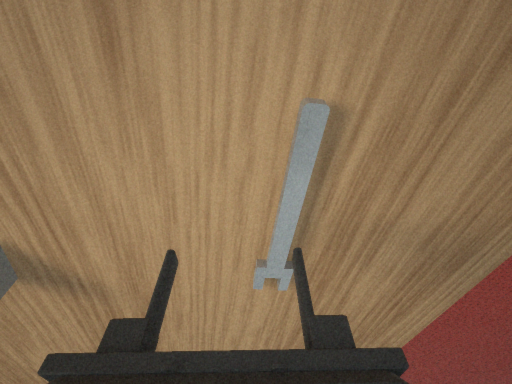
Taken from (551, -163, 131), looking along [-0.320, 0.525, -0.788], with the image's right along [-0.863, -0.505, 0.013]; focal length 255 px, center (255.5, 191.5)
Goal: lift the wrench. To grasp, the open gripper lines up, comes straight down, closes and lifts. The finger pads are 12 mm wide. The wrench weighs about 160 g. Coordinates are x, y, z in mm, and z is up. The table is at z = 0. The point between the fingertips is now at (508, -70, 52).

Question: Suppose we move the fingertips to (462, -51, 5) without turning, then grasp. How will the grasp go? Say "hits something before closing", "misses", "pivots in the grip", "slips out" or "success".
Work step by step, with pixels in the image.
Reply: Open fingertips: (243, 238) and (320, 237)
Their height above the table: 5 mm
Way in: clear.
The fingers overlap it by 3 mm from their tips.
Width at the pads: 14 mm
Once gripped, the pads press on it about 5° from head-on.
Weight: about 160 g
Center of mass: (284, 227), 10 mm horizontally from the middle of where it's gripped
The pads can hold that.
Answer: success

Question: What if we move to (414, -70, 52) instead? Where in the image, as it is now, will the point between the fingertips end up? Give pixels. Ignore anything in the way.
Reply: (370, 303)

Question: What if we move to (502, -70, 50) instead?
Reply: (244, 257)

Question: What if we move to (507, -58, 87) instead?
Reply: (218, 342)

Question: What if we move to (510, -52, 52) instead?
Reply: (214, 273)
